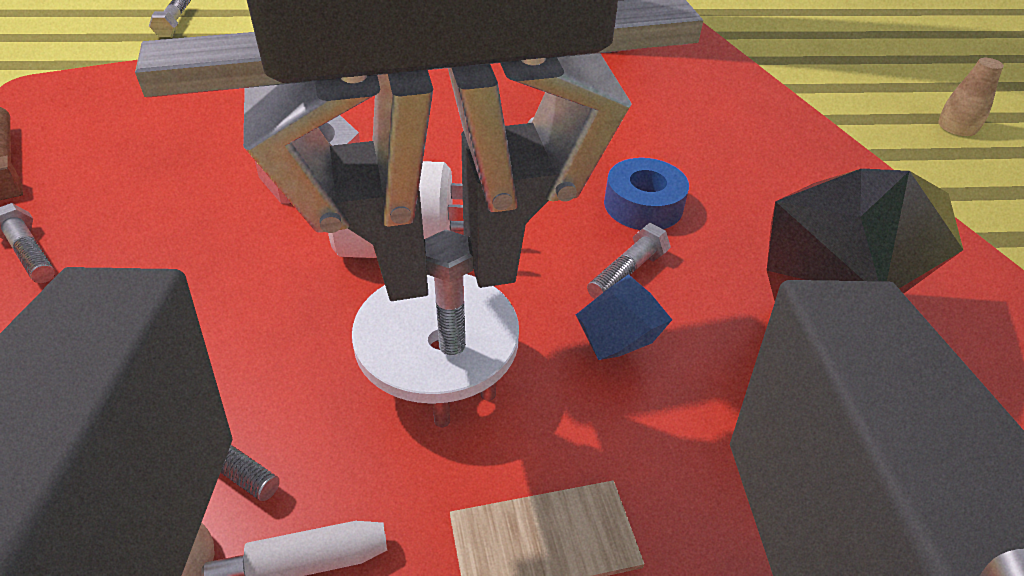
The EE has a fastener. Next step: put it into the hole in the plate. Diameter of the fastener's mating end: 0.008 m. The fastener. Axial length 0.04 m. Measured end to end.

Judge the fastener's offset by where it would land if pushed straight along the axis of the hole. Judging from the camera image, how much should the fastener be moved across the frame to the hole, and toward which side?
3 mm toward the left
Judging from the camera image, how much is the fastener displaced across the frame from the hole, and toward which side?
3 mm toward the right
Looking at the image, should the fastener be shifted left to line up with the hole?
Yes
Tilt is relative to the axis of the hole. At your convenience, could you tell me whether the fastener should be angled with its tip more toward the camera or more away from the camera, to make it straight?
Toward
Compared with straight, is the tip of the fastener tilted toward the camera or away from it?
The tip is tilted 2.0° away from the camera.
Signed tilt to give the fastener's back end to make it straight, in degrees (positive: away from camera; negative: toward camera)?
+2.0°
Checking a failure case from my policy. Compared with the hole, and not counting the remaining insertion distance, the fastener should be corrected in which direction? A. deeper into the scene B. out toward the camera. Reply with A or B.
A
